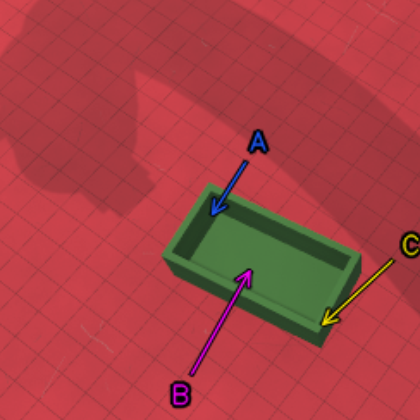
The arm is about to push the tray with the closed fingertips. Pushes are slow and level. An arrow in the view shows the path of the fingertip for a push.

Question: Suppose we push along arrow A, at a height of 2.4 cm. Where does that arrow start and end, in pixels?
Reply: From [245, 162] to [212, 214]

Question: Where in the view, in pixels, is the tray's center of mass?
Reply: [265, 267]

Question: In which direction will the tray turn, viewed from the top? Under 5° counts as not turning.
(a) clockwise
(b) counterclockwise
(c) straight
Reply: b
